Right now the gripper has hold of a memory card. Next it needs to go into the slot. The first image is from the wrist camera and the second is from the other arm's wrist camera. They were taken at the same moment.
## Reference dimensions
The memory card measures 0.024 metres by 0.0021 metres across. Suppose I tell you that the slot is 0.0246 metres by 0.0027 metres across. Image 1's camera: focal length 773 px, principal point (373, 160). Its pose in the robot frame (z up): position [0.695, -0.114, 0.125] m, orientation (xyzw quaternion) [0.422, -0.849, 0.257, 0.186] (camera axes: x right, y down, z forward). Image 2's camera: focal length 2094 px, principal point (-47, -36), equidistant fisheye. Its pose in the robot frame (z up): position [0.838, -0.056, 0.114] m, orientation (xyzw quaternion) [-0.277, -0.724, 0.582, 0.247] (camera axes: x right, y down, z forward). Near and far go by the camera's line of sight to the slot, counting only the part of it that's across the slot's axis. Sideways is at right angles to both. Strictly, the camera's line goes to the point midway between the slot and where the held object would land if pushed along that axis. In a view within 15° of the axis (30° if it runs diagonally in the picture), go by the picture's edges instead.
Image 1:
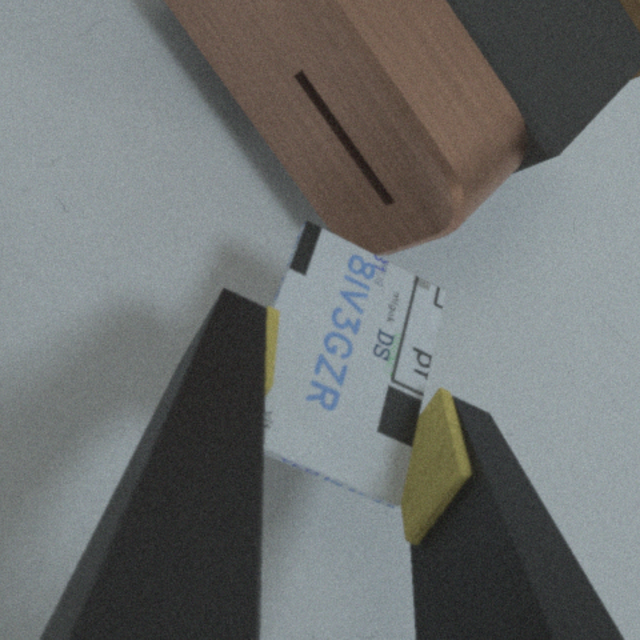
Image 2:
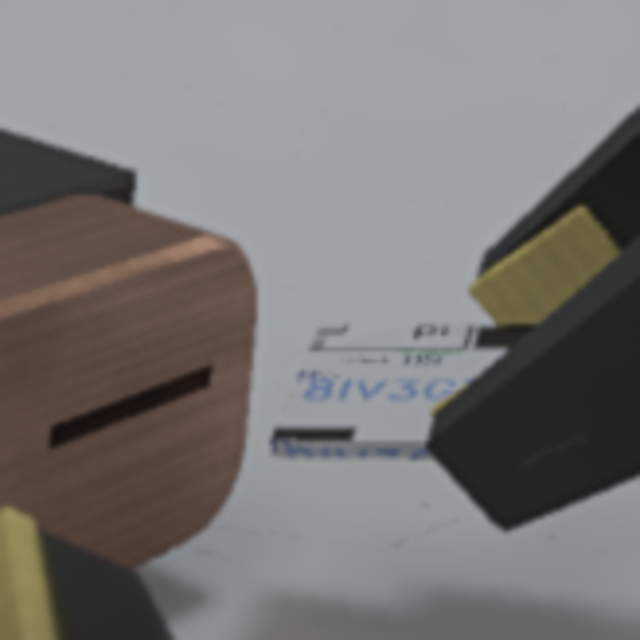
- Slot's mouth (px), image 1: (344, 139)
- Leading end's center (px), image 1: (374, 258)
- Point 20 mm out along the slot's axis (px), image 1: (250, 211)
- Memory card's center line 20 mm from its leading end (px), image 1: (339, 382)
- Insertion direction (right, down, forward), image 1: [0.62, -0.51, 0.59]
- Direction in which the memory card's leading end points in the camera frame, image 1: [0.24, -0.75, 0.62]
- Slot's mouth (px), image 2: (133, 405)
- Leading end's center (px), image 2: (296, 388)
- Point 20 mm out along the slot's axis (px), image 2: (289, 468)
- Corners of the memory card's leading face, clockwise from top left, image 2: (318, 326), (320, 342), (271, 457), (268, 439)
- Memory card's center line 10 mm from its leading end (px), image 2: (389, 389)
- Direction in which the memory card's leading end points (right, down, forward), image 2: [-0.92, 0.05, 0.39]
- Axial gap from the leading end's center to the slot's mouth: 8 mm
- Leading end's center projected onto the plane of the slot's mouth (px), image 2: (238, 367)
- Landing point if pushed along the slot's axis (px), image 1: (406, 228)
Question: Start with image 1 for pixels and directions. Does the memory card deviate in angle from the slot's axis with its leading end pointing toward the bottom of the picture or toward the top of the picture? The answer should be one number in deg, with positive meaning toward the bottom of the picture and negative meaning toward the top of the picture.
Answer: -25
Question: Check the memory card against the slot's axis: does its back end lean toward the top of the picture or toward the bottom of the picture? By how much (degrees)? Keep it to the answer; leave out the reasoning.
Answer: 25° down
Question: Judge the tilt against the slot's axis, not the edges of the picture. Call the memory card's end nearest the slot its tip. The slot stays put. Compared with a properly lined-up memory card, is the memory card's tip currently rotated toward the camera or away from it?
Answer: The tip is rotated 6° away from the camera.
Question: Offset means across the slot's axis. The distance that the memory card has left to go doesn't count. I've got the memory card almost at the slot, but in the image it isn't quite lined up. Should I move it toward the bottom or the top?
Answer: top
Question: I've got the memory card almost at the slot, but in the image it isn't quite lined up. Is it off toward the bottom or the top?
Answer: bottom
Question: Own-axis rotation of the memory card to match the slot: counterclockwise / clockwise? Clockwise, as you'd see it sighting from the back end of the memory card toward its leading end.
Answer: Clockwise
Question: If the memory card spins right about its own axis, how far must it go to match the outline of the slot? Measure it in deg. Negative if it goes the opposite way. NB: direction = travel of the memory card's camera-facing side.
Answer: +11
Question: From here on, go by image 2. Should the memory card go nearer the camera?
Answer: Yes
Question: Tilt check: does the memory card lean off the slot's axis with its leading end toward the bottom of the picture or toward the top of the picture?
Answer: Down
